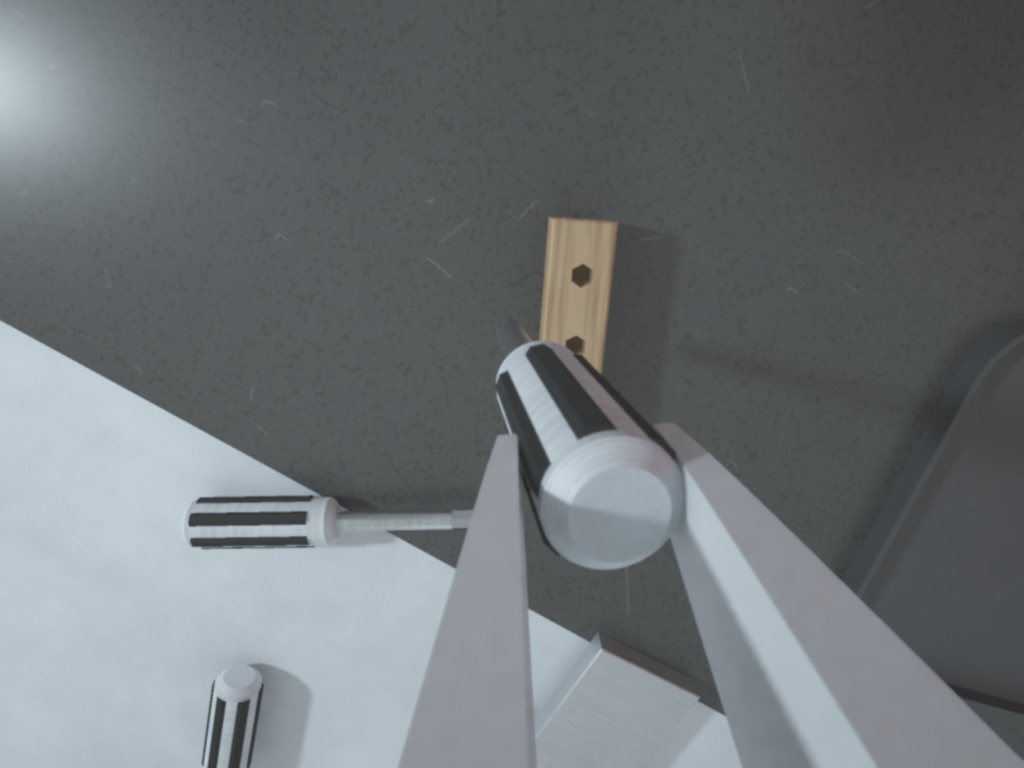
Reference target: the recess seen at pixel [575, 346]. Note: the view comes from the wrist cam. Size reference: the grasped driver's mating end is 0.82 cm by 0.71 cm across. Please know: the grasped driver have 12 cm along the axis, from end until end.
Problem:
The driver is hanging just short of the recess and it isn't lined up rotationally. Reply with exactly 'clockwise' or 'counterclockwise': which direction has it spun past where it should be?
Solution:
counterclockwise
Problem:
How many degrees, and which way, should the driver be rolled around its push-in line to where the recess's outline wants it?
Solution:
8° clockwise.
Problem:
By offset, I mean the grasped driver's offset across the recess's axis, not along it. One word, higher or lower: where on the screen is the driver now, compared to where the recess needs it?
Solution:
higher
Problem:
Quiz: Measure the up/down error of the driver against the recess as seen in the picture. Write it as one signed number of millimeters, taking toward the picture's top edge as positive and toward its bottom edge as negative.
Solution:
+13.1 mm
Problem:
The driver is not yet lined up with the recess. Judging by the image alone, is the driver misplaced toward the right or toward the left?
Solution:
Toward the left
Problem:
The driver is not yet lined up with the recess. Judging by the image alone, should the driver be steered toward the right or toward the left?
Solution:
Toward the right
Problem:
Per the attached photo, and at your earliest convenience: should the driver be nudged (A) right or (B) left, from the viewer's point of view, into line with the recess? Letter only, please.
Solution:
A
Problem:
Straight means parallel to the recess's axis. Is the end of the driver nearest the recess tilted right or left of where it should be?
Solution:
left
